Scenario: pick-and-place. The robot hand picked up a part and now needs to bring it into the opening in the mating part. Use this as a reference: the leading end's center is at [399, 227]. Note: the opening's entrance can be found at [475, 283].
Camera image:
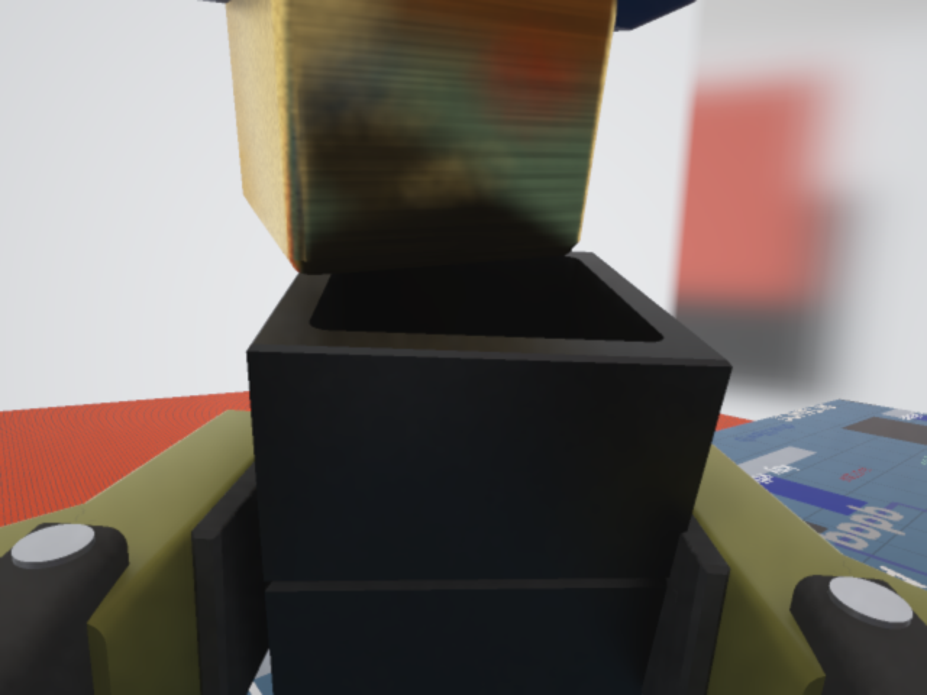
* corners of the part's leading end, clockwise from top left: [249, 204], [456, 199], [575, 254], [299, 276]
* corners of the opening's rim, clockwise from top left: [345, 244], [576, 256], [671, 343], [305, 329]
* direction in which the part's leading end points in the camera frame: [-0.07, 0.90, 0.42]
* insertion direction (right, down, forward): [-0.07, 0.92, 0.38]
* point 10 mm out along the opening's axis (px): [483, 184]
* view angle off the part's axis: 76 degrees
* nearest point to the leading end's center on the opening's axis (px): [478, 247]
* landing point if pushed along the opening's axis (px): [398, 261]

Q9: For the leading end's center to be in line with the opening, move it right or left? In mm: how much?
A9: 8.5 mm right

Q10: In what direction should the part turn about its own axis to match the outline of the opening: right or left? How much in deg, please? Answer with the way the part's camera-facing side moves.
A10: 22 degrees left

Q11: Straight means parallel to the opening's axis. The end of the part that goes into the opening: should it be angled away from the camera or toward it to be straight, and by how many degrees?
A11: Toward the camera, 3°

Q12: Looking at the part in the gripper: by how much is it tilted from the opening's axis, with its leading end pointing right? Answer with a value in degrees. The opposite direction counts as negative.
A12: 0

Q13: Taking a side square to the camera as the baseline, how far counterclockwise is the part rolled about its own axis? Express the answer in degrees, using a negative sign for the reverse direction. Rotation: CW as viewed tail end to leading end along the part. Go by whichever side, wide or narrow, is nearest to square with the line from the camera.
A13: 21

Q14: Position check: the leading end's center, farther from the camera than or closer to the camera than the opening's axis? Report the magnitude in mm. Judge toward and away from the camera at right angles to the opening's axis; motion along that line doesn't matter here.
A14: 7.2 mm farther

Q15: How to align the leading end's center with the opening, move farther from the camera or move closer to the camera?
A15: closer
